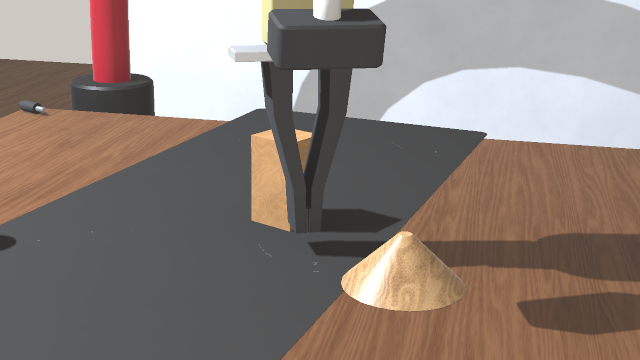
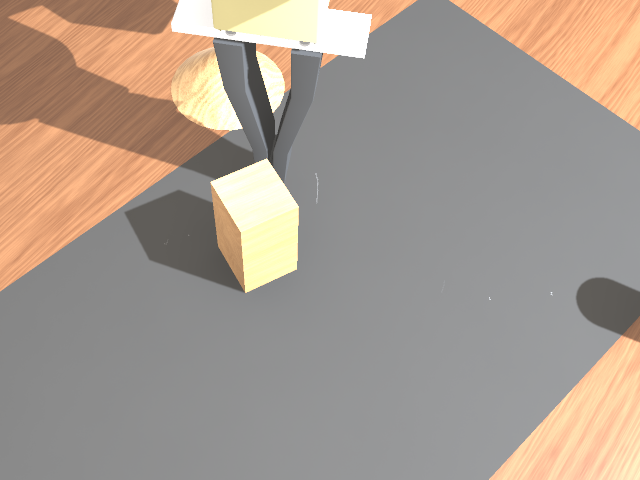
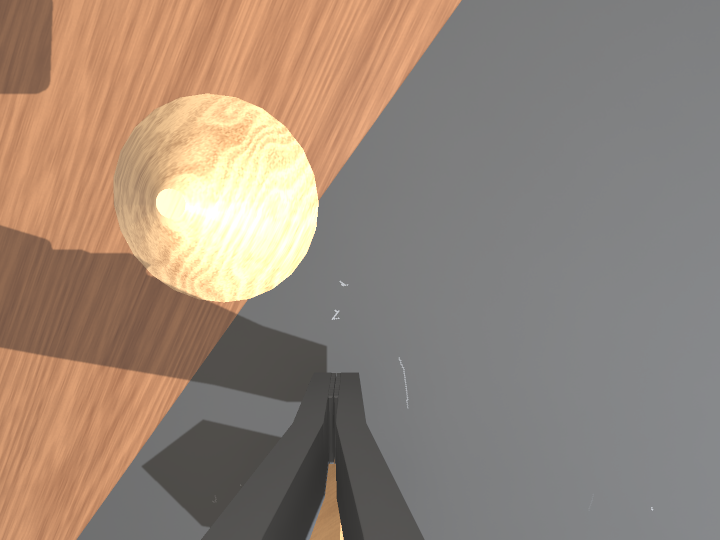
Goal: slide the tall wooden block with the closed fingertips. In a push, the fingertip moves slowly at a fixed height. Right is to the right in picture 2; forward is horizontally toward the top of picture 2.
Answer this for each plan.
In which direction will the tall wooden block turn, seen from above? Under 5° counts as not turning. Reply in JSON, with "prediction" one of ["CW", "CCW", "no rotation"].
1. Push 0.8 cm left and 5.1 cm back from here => {"prediction": "CW"}
